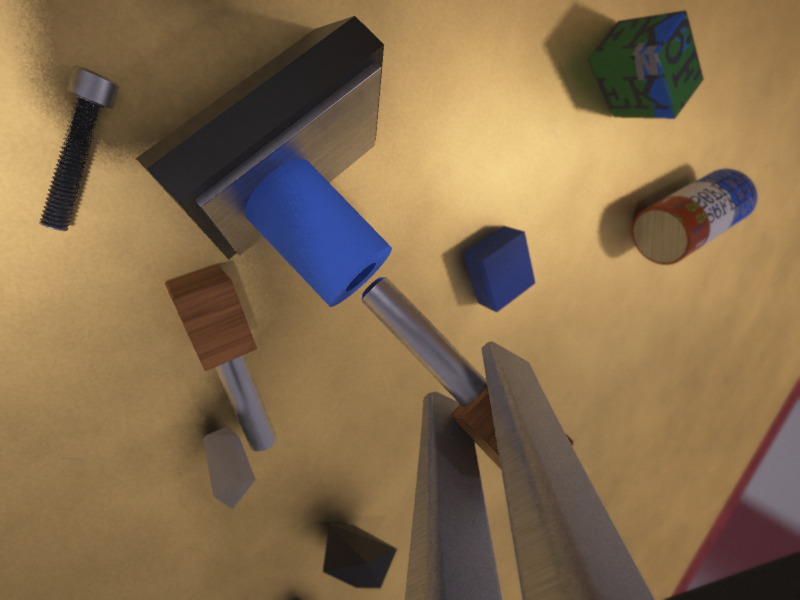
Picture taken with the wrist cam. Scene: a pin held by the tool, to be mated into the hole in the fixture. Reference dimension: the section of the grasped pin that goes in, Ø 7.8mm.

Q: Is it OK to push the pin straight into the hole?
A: Yes. It's lined up and straight, so guide it straight in.

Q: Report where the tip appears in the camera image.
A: (371, 286)

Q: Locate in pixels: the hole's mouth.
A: (360, 277)

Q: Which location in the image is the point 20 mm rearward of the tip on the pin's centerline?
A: (434, 351)

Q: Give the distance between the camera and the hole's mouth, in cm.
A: 10.5 cm

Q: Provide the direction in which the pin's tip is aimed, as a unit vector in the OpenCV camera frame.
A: [-0.69, -0.72, 0.07]

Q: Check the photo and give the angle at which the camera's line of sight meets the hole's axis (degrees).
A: 80°

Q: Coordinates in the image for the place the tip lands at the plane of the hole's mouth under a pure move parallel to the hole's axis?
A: (362, 276)

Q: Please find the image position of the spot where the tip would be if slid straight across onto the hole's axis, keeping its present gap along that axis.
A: (370, 286)
